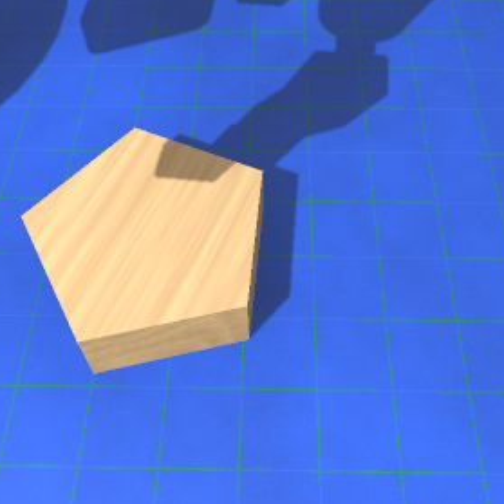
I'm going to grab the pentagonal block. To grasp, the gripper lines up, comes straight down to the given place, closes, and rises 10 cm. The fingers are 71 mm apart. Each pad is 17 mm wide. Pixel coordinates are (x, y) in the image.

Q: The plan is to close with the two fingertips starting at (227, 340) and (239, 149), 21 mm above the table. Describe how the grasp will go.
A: It's held firmly, and lifts cleanly.
